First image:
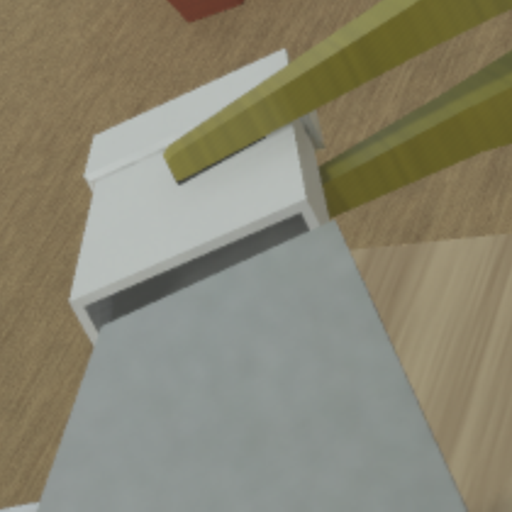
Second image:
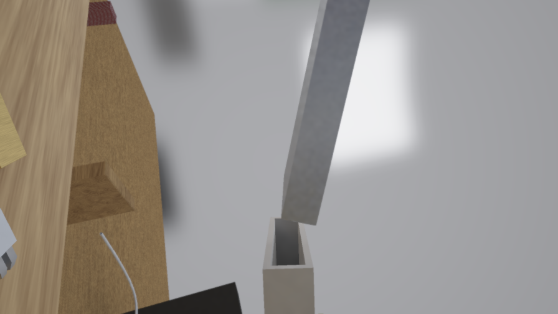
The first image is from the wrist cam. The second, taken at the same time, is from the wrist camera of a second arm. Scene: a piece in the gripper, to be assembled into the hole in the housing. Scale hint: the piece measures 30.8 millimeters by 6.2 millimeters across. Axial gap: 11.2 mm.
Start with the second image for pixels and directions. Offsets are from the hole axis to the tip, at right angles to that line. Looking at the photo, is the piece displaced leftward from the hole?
No

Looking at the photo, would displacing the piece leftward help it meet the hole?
Yes

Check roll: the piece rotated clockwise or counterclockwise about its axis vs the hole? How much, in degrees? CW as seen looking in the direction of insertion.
Clockwise, 1°

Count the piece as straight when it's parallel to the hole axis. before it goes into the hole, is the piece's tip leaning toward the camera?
no

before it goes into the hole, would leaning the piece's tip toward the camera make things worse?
no

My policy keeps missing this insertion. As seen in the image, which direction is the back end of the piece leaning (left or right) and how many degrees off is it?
Right, 14 degrees

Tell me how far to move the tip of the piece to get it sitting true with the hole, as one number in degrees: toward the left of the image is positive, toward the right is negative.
-14°

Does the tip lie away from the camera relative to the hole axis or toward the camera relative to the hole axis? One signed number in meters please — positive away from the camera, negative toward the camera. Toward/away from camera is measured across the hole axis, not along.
-0.0048

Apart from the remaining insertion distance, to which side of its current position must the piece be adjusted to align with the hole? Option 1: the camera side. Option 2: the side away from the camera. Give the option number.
2
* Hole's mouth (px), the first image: (202,281)
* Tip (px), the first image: (228,296)
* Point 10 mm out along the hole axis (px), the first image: (201,323)
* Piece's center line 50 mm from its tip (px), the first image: (230,475)
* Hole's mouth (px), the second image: (286,236)
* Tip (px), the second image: (296,195)
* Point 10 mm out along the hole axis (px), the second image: (285,196)
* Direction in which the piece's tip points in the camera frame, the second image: [-0.20, 0.96, 0.20]
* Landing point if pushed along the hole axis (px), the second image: (297,243)
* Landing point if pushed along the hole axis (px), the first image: (227,251)

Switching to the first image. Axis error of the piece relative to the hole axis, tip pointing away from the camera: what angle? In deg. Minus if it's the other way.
15

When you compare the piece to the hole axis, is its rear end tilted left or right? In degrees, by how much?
Left, 1°

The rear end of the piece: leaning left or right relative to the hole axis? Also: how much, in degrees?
Left, 1°
